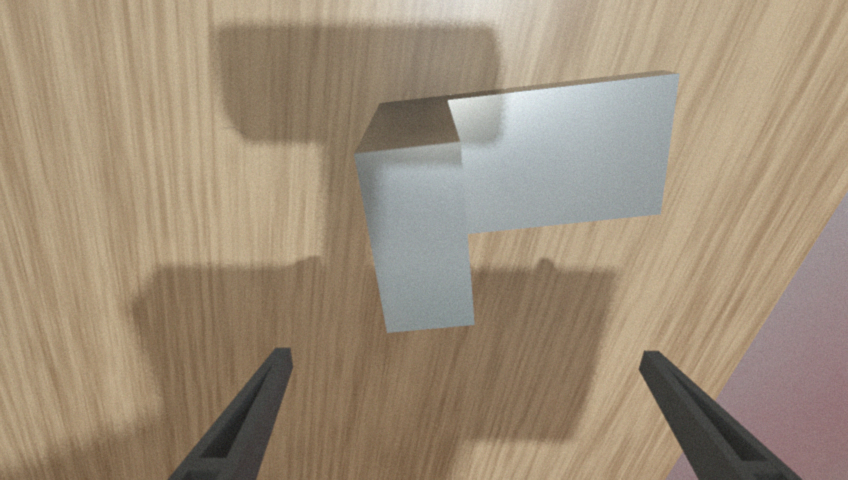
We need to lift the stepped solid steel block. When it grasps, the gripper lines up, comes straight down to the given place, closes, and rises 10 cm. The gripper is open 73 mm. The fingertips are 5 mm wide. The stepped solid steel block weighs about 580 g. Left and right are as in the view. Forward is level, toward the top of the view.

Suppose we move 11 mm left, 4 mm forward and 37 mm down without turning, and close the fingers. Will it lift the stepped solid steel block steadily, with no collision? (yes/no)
yes

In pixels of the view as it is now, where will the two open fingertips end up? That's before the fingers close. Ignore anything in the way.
(287, 256) and (547, 259)

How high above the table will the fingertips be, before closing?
30 mm
